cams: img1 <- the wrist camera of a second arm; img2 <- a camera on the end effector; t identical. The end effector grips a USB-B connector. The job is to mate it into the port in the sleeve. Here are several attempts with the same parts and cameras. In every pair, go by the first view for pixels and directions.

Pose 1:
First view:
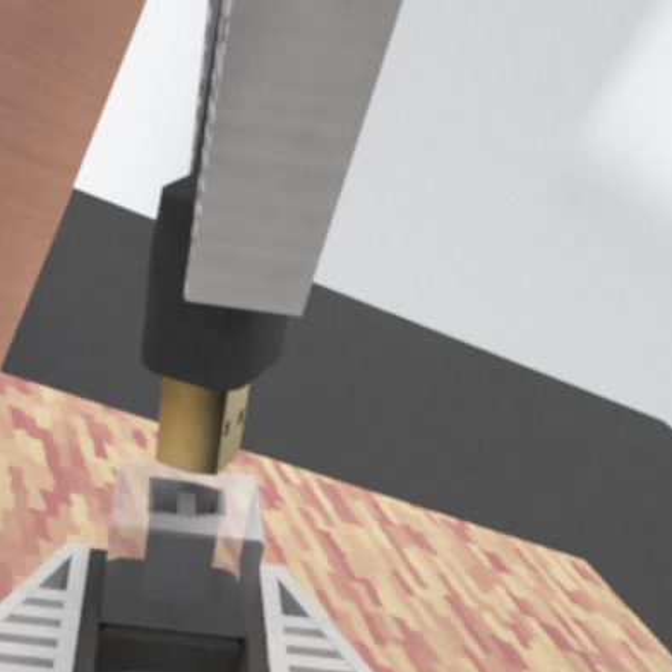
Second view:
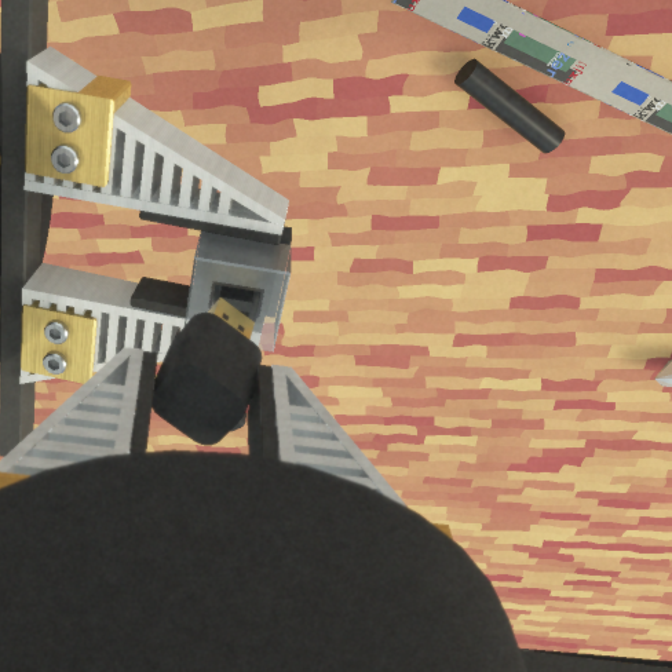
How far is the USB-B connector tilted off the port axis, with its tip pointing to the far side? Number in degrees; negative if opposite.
5

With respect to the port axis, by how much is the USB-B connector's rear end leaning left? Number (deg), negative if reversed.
1

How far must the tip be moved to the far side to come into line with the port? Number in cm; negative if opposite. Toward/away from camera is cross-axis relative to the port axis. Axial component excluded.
0.1

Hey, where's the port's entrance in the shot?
[187, 498]

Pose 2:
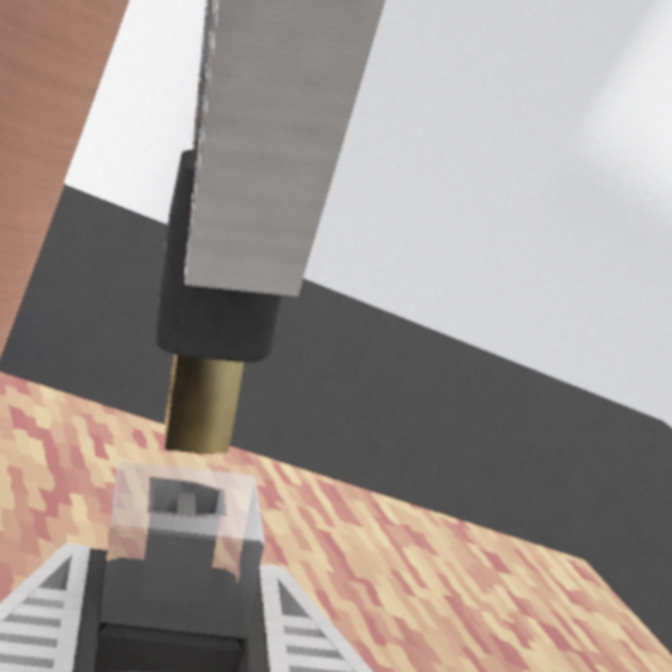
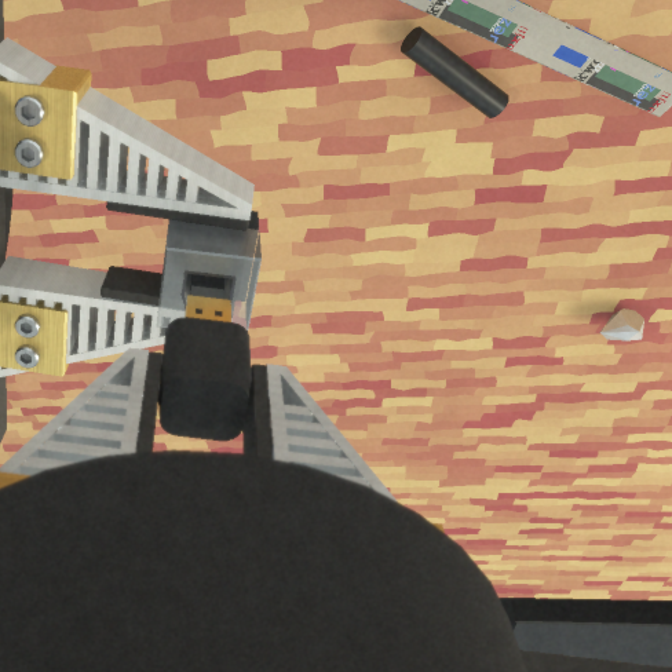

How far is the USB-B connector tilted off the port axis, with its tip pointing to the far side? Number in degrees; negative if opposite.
0

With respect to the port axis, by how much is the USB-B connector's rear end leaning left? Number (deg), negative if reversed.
0

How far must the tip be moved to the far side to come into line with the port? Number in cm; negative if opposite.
0.0

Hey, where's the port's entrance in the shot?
[187, 498]

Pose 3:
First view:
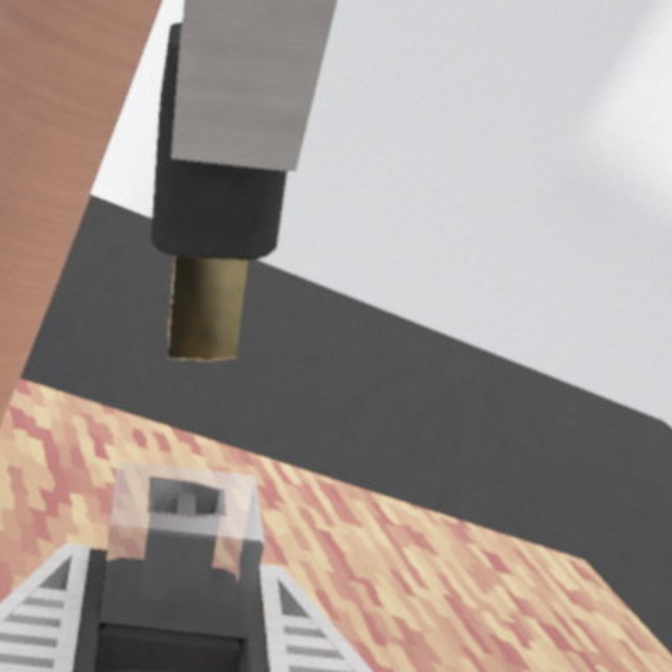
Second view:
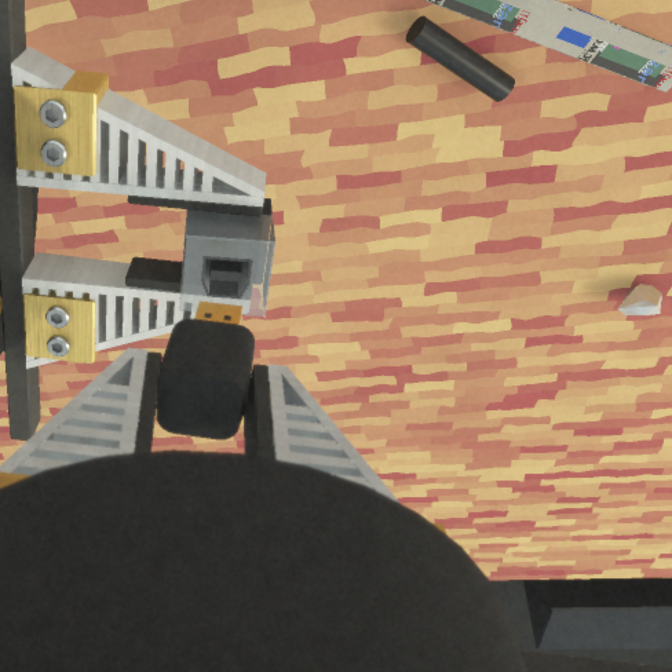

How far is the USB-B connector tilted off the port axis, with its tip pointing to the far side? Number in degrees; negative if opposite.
6

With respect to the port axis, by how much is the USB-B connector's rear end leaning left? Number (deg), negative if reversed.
3

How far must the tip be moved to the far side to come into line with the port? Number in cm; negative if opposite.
0.1

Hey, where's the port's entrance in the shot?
[187, 498]
